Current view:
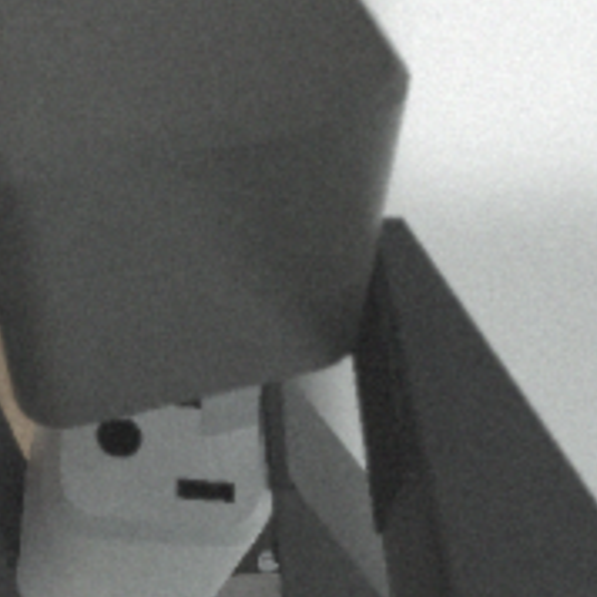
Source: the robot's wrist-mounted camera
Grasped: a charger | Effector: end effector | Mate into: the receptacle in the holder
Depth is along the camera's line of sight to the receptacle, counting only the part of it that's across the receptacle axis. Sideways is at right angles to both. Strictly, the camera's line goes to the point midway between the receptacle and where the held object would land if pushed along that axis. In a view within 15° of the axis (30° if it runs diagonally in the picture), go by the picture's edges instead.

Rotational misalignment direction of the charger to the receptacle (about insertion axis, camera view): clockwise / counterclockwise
counterclockwise
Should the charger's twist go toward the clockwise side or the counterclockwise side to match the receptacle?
clockwise
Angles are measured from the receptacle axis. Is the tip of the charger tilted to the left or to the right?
The tip is tilted to the right.
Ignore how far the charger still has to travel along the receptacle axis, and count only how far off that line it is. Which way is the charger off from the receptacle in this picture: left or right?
left
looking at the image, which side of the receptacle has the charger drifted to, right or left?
left
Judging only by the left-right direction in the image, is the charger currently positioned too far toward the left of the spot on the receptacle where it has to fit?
Yes
